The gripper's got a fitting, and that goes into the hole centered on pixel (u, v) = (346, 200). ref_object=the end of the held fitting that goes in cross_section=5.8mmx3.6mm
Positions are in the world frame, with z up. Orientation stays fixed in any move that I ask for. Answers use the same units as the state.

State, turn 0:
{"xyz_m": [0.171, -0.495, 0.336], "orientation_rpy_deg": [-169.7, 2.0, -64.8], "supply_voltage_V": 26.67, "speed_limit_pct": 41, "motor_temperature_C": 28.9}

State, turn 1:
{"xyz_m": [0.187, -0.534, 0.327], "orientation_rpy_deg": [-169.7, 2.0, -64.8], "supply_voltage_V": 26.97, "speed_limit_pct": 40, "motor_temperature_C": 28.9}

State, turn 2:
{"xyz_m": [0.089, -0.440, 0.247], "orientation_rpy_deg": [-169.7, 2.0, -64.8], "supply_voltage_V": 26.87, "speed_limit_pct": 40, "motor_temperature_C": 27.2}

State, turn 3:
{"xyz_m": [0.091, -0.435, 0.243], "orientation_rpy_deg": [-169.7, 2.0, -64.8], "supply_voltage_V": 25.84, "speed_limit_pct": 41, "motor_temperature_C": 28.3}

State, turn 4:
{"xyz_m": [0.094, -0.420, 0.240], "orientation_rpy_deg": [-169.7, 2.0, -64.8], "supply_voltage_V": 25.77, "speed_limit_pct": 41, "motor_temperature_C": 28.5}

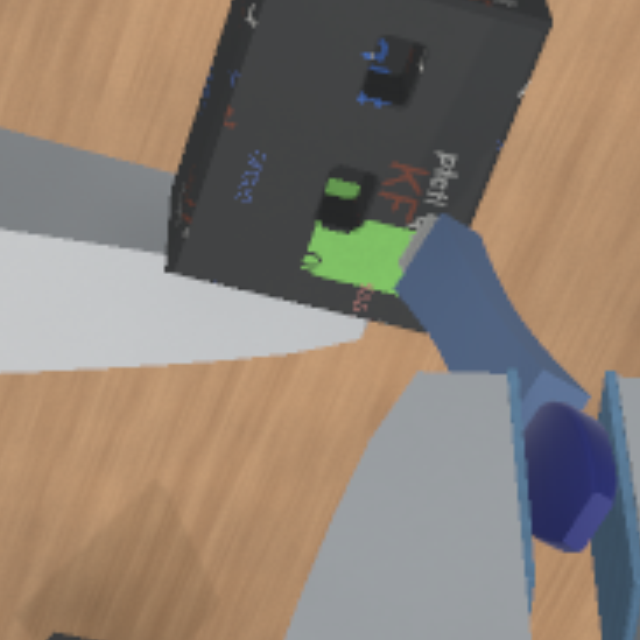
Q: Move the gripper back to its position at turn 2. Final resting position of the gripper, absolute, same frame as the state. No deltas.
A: [0.089, -0.440, 0.247]
